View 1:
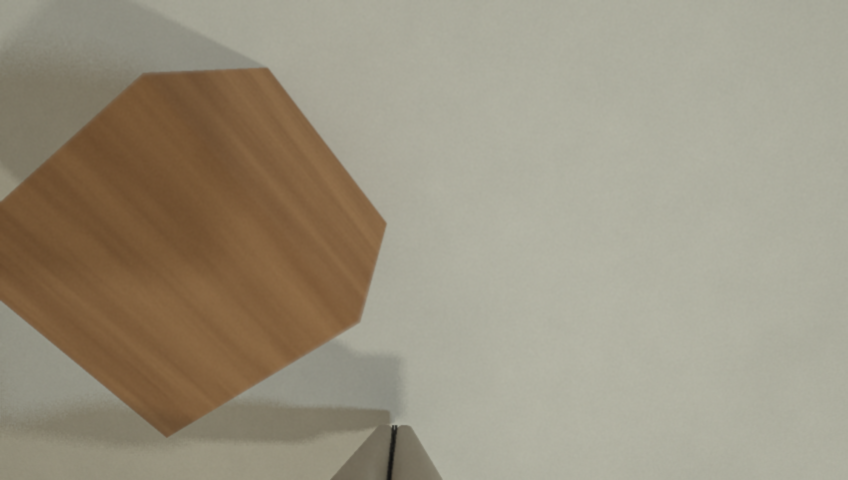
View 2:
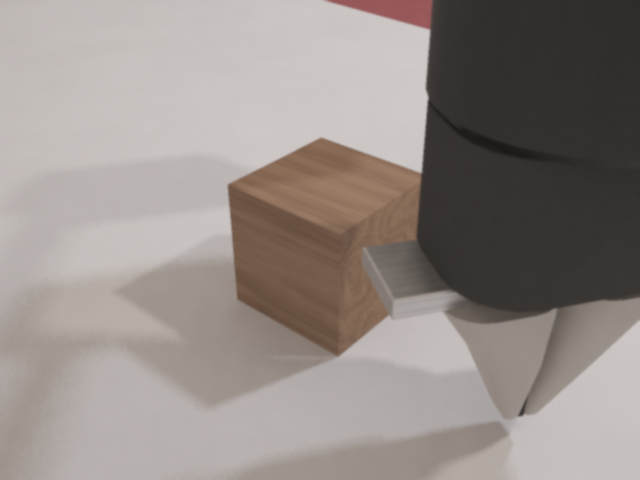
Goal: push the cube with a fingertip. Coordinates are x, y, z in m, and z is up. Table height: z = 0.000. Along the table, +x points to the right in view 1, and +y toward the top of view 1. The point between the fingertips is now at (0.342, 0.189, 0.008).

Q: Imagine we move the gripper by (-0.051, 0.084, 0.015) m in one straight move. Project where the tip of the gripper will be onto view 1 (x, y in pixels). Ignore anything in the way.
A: (145, 197)

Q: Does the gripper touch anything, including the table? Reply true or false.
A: true

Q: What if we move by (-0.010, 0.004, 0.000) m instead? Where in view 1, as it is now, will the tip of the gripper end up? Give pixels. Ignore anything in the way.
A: (364, 425)
